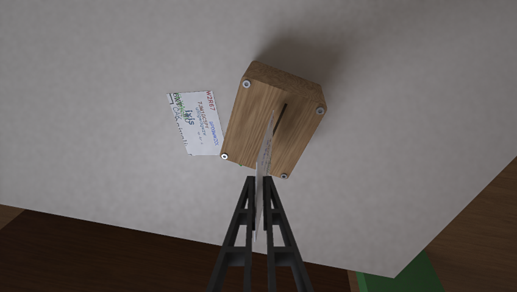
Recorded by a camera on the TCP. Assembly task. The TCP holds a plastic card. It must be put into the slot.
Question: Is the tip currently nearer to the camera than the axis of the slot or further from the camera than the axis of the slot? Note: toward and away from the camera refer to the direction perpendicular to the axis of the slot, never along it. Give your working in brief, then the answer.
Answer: Tip at (271, 140), slot at (274, 130)
Gap along the axis ≈ 10.2 mm
Pushed straight in, it lands at (272, 133)
Its miss has a component of 3.8 px further from the camera
Scale that way ≈ 0.94 px/mm
Offset = 3.8 / 0.94 = 4.0 mm
So: Further

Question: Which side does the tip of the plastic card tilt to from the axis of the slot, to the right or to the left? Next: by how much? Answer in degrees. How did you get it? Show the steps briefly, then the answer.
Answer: Tip at (271, 140)
50 mm back along its center line: (264, 170)
If it were straight, that would be at (265, 179)
The difference has a component of 2.6 px to the left
At about 1.47 px/mm, that's 2.6 / 1.47 = 1.8 mm
Its rear end leans asin(1.8 / 50) = 2° that way, so its tip points to the right
So: Right, 2°

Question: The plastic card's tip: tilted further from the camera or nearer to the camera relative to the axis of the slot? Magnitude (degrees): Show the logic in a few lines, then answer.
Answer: If it were straight, the plastic card would be seen about 34° from end-on
It's seen about 25° from end-on
Its rear end leans 34 - 25 = 9° nearer to the camera, so its tip points further from the camera
So: Further, 9°

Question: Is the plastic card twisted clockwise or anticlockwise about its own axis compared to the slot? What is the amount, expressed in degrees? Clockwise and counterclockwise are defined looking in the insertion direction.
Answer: Anticlockwise, 18°

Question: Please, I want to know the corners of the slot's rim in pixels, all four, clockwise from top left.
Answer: (284, 103), (287, 104), (265, 153), (263, 152)

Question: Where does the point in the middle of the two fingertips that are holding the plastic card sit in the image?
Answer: (259, 180)

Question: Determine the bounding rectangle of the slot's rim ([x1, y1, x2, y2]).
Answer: [263, 103, 287, 153]

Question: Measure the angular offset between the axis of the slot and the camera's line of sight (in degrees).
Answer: 31°

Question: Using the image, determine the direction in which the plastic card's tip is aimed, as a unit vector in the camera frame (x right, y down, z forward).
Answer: [0.15, -0.43, 0.89]
